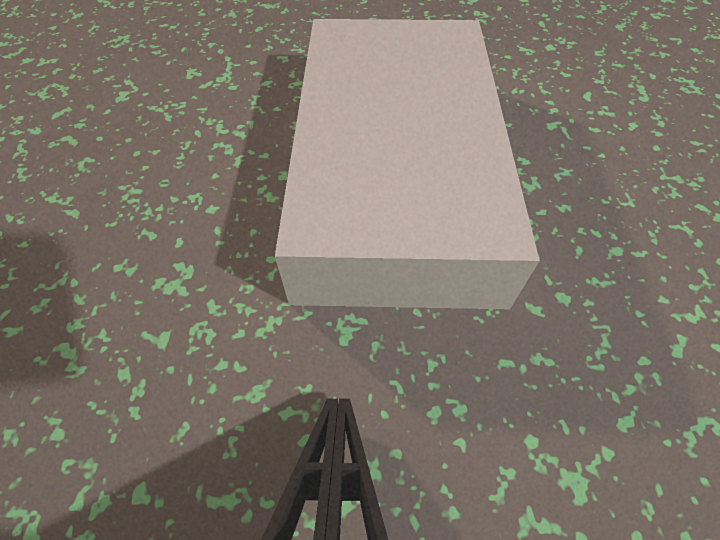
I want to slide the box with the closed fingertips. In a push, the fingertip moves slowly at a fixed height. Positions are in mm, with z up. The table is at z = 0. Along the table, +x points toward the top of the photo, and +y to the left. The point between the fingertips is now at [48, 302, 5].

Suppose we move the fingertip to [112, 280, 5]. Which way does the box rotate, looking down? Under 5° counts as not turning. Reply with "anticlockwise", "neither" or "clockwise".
anticlockwise

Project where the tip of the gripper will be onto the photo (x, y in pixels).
[416, 200]

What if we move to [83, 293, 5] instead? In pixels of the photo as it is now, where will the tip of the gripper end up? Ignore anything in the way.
[378, 279]
